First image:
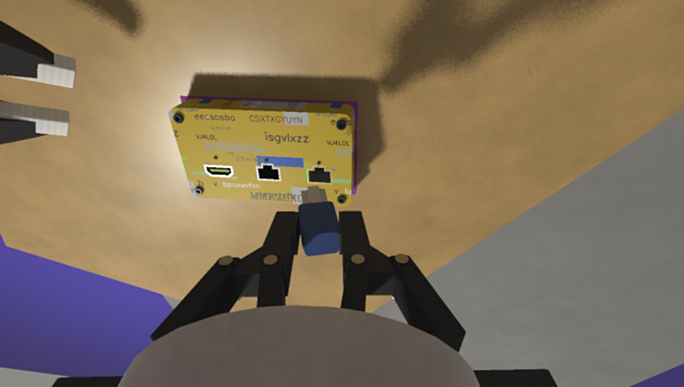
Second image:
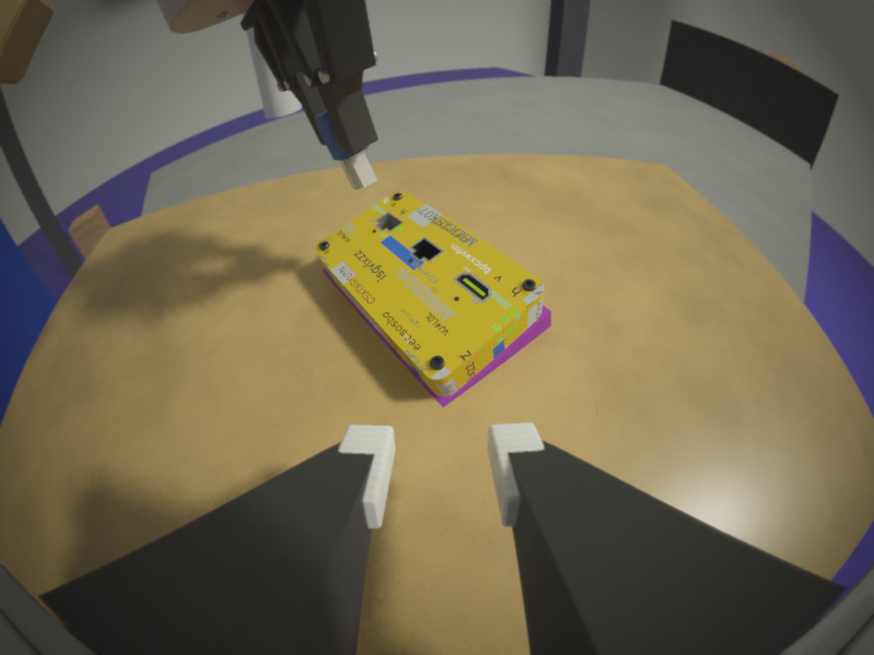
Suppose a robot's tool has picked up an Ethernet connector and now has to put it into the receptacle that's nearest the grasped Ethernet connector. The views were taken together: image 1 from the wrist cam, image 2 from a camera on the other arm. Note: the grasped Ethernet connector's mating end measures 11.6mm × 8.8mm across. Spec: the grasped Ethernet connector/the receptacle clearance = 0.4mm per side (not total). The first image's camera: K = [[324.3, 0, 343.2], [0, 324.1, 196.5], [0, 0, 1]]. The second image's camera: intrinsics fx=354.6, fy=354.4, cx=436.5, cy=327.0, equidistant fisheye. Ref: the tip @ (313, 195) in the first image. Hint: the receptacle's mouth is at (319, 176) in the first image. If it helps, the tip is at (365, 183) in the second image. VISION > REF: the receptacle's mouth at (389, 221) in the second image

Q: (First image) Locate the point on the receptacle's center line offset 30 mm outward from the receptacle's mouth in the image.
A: (308, 207)
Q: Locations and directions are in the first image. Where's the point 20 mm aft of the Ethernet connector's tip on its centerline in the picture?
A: (317, 220)
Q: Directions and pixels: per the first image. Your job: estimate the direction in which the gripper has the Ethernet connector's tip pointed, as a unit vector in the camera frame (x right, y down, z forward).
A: [-0.17, -0.55, 0.82]
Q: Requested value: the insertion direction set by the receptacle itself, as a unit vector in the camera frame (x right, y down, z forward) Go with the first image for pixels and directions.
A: [0.11, -0.54, 0.83]
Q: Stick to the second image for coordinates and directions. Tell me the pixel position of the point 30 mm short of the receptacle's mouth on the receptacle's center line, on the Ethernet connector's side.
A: (370, 170)
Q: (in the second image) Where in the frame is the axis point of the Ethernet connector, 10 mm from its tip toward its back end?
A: (356, 163)
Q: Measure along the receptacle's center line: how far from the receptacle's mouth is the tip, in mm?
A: 24.5 mm
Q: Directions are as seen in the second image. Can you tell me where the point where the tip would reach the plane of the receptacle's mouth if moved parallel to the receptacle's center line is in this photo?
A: (381, 224)
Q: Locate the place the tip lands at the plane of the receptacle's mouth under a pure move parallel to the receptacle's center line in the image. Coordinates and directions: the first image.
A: (321, 171)
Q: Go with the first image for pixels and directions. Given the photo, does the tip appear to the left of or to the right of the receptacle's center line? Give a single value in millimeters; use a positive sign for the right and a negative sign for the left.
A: 0.1
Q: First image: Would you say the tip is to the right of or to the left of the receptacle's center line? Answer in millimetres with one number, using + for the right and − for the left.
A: 0.1
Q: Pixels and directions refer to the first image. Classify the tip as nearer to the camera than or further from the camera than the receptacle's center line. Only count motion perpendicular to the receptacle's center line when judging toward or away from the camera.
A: Nearer
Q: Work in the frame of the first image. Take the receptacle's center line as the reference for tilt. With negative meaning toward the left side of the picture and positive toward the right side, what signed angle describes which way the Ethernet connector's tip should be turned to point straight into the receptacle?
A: +16°
